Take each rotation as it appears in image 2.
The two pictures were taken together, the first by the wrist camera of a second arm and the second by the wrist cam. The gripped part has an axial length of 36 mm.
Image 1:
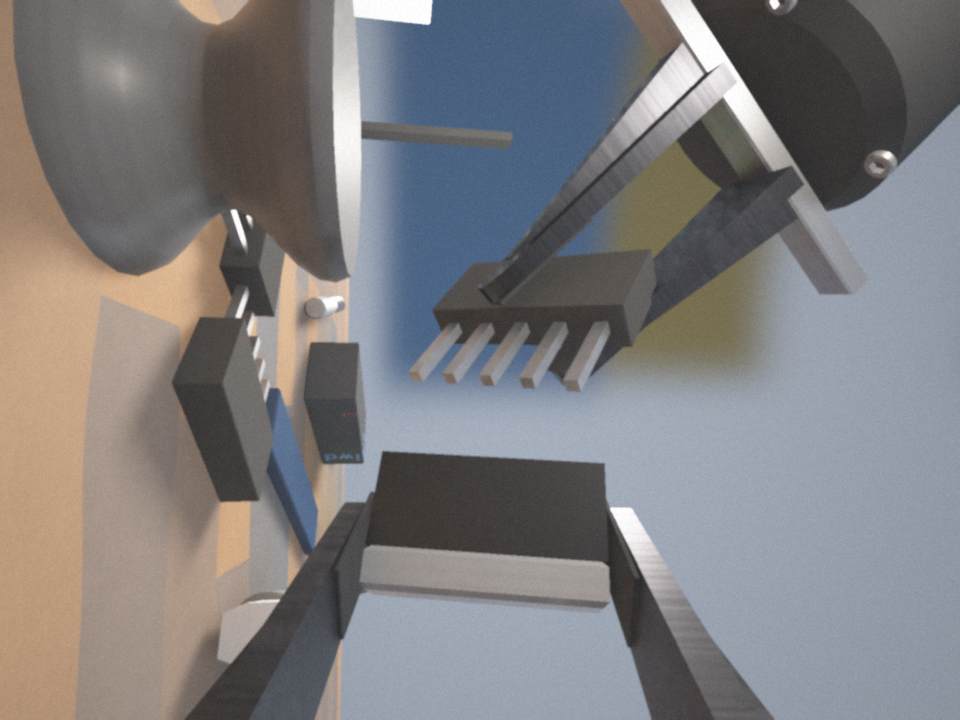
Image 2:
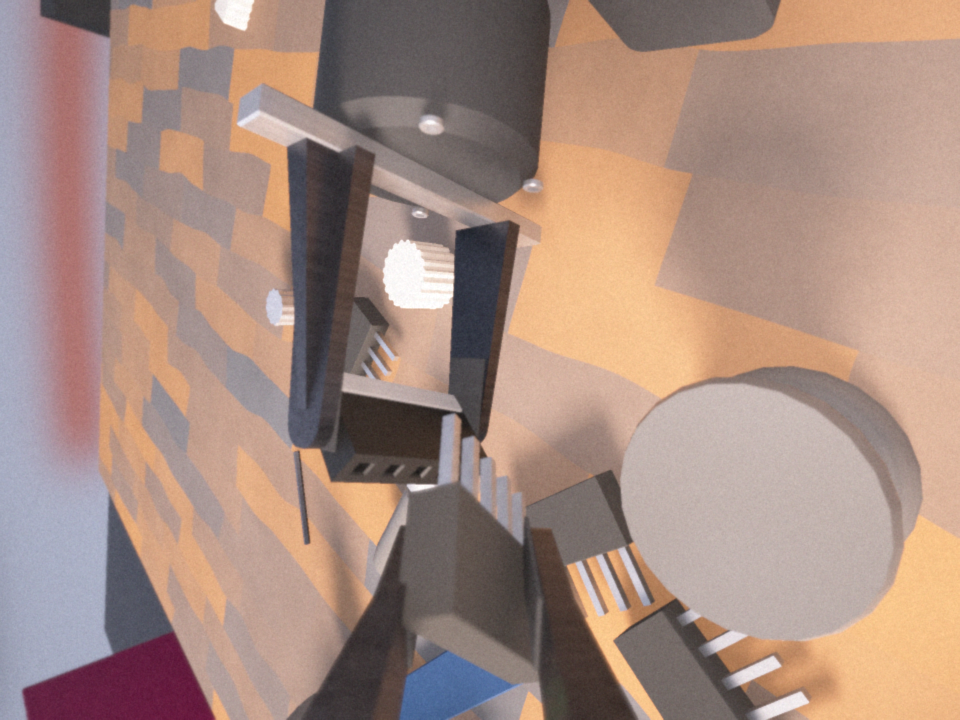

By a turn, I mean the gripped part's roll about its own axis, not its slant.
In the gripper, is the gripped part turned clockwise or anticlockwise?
anticlockwise
